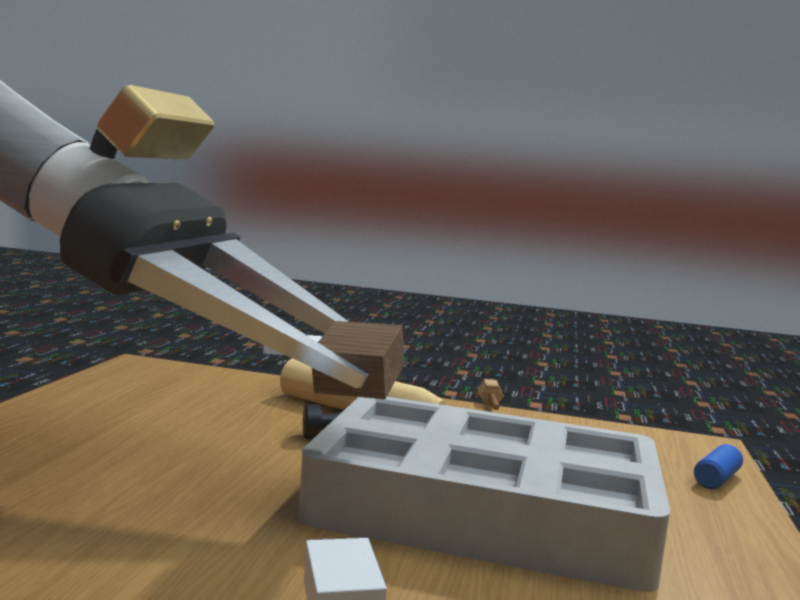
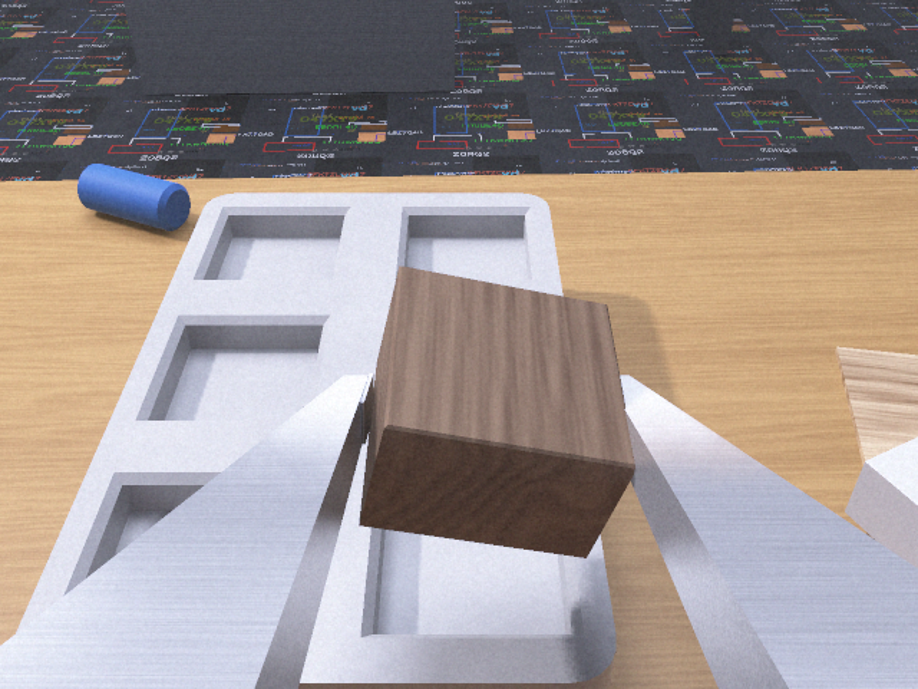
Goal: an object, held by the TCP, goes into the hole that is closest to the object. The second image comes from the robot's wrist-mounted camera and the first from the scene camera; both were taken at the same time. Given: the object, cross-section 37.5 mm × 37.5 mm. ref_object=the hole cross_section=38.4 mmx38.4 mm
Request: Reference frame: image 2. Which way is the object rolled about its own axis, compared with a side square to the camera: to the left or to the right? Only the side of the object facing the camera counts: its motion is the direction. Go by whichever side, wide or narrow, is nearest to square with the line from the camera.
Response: Right
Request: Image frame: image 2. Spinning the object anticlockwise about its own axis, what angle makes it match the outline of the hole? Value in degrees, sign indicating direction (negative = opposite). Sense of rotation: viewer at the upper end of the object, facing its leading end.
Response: 0
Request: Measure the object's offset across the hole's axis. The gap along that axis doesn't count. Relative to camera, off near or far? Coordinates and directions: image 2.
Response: Near
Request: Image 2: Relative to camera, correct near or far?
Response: Far
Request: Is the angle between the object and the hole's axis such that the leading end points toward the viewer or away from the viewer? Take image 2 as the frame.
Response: Away
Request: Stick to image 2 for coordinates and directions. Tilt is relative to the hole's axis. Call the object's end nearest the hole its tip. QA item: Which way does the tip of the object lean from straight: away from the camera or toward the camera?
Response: The tip leans 3° away from the camera.
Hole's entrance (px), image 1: (370, 445)
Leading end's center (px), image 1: (360, 379)
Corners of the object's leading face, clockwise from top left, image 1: (338, 360), (403, 366), (384, 399), (315, 393)
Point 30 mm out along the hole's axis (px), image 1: (373, 391)
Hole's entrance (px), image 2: (471, 547)
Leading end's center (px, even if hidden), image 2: (473, 454)
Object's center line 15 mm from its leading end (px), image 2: (495, 396)
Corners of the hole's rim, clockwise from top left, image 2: (384, 478), (555, 478), (572, 628), (371, 628)
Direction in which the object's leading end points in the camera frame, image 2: [-0.23, 0.72, 0.65]
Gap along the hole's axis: 35 mm
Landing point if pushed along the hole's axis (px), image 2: (471, 578)
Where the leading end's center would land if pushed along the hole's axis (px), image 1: (356, 443)
